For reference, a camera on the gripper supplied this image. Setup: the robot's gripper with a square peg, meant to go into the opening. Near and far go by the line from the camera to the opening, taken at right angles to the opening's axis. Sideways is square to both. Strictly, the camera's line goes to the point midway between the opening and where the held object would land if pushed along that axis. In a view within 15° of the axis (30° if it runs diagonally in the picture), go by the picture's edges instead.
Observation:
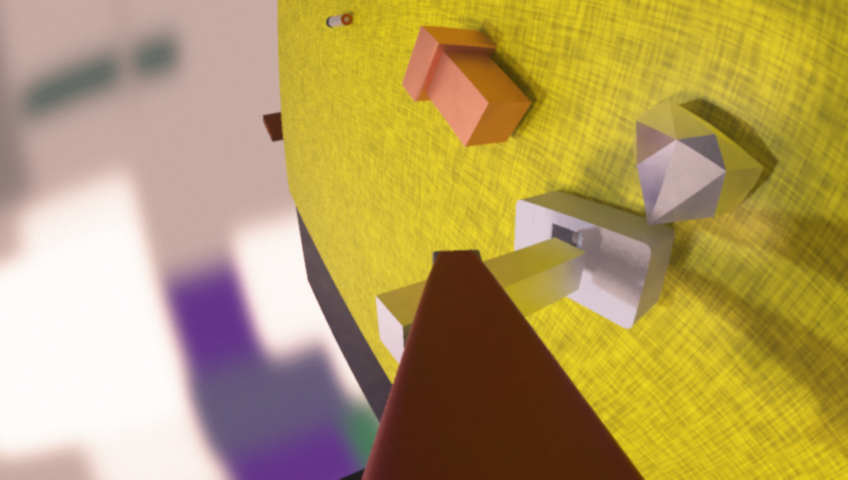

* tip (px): (566, 263)
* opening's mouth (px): (565, 246)
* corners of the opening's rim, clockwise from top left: (552, 223), (582, 234), (577, 269), (549, 256)
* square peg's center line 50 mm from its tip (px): (454, 309)
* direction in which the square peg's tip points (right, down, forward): [0.86, -0.23, 0.46]
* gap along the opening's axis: 11.5 mm
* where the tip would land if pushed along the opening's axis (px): (584, 254)

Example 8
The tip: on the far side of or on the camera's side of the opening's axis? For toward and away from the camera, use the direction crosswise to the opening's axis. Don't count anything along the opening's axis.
camera's side

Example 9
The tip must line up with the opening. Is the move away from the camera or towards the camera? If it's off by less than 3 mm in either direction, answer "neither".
away

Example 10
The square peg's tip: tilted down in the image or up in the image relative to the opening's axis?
down

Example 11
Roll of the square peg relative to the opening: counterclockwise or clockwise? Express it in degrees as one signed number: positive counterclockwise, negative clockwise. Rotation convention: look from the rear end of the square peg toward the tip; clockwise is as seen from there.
-3
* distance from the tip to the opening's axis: 9.7 mm
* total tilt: 2°
